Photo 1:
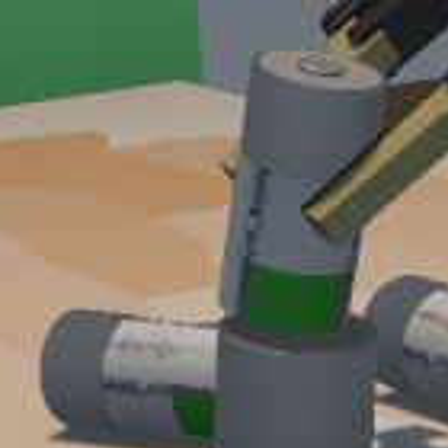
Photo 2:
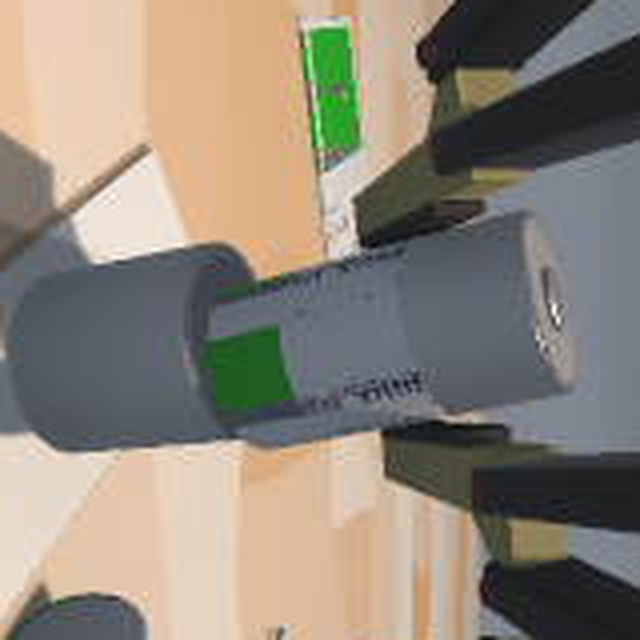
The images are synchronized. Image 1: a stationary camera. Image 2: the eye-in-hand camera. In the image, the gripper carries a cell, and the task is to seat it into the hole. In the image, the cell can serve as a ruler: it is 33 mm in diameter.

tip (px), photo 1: (282,309)
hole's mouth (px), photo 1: (298,328)
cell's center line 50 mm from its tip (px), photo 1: (313,114)
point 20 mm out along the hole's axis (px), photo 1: (301,249)
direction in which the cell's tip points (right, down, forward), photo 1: [-0.16, 0.85, 0.50]
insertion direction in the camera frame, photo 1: [-0.05, 0.89, 0.46]
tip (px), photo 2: (252,369)
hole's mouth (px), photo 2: (233,340)
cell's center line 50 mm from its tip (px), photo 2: (492,313)
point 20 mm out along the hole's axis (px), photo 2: (326,327)
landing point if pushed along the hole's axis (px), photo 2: (240,370)
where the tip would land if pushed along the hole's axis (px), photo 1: (282,321)
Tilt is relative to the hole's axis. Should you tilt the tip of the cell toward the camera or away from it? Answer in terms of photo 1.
toward
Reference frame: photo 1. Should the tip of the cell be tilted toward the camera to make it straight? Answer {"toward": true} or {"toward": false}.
{"toward": true}
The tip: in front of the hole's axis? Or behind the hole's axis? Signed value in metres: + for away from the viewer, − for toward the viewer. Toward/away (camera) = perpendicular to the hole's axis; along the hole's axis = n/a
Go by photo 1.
0.0049
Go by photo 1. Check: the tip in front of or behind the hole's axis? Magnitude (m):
behind, 0.0049 m
